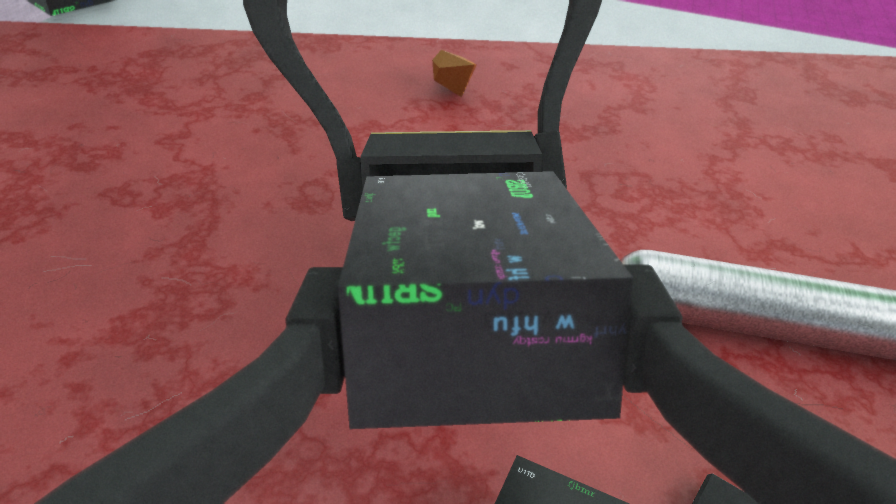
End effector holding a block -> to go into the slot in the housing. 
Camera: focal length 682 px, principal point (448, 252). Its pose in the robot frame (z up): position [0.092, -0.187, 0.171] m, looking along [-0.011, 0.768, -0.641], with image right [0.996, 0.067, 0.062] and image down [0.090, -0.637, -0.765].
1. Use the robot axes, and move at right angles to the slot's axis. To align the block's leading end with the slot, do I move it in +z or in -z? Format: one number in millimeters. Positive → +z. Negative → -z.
-5.3
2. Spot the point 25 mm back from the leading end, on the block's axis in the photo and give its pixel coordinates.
(468, 263)
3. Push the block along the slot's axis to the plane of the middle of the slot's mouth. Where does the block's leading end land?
(459, 189)
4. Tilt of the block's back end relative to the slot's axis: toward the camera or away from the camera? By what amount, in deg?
Toward, 2 deg
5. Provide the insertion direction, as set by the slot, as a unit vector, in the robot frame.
[-0.04, 0.96, -0.28]
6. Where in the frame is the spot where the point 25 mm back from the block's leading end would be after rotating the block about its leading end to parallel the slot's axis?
(462, 268)
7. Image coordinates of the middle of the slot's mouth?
(451, 208)
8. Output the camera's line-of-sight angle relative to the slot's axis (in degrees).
20 deg
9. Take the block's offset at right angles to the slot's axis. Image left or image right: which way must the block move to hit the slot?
Image left
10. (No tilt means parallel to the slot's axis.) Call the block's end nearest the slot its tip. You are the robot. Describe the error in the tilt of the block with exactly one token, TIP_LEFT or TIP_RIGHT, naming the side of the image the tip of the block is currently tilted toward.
TIP_LEFT
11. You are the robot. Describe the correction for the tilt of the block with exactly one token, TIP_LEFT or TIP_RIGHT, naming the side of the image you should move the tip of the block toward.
TIP_RIGHT
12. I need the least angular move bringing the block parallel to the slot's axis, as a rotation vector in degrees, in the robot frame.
[3, -1, -2]
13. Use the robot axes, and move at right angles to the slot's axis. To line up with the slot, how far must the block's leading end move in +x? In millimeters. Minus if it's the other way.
-1.7
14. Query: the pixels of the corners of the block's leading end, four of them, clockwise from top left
(366, 176), (553, 171), (549, 269), (372, 274)
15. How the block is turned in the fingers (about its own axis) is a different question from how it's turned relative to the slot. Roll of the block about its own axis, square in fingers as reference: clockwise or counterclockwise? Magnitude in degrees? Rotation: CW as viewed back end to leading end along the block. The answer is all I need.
0 deg
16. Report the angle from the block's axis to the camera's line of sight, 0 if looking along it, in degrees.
19 deg
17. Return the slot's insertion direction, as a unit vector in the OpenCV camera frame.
[0.00, -0.40, 0.92]
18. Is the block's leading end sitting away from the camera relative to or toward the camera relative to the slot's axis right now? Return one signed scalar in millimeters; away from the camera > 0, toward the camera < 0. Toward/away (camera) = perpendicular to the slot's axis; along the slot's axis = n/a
-5.3
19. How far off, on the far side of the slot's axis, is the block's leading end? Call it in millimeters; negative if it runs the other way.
-5.3
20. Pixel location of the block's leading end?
(460, 224)
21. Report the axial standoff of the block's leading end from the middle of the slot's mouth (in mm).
26.2 mm
